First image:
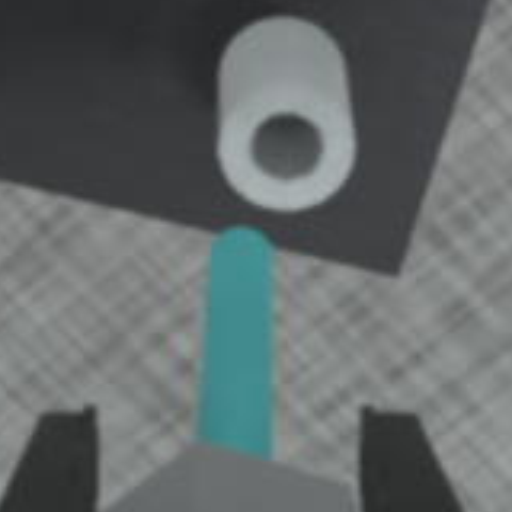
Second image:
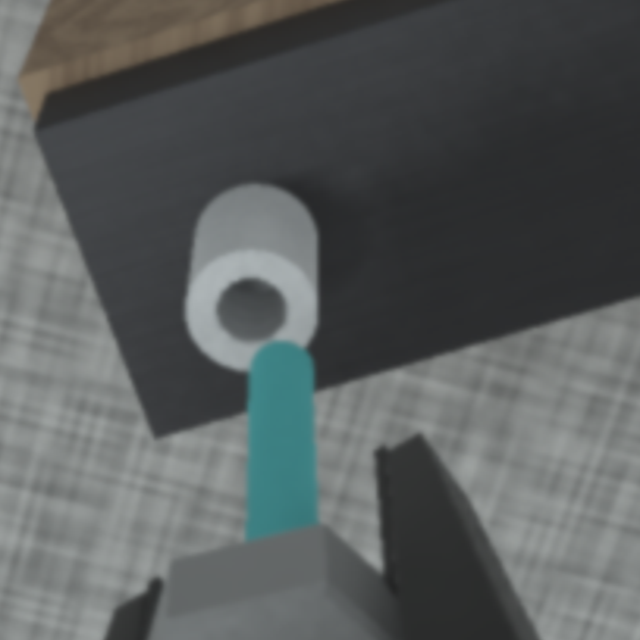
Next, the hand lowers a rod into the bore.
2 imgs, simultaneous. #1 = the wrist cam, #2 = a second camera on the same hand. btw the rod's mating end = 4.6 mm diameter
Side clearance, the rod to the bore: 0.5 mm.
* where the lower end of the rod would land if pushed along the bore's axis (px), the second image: [283, 278]
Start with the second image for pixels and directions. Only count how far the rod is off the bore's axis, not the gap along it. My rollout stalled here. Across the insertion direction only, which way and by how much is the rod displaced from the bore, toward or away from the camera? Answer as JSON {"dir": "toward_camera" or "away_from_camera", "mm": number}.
{"dir": "toward_camera", "mm": 3}
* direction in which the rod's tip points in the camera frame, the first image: [0.02, -0.39, 0.92]
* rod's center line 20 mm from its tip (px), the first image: [235, 393]
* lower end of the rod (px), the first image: [240, 257]
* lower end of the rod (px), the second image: [281, 369]
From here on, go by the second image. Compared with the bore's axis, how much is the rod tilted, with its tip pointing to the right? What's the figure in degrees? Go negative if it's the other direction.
-0.8
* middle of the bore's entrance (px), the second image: [251, 311]
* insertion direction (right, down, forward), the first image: [0.00, -0.38, 0.92]
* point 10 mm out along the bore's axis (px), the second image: [248, 361]
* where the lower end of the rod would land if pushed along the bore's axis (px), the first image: [239, 159]
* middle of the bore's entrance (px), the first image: [286, 147]
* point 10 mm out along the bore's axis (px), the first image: [290, 199]
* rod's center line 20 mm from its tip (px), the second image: [282, 492]
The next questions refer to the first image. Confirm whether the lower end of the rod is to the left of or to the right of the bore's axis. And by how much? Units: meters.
left, 0.004 m
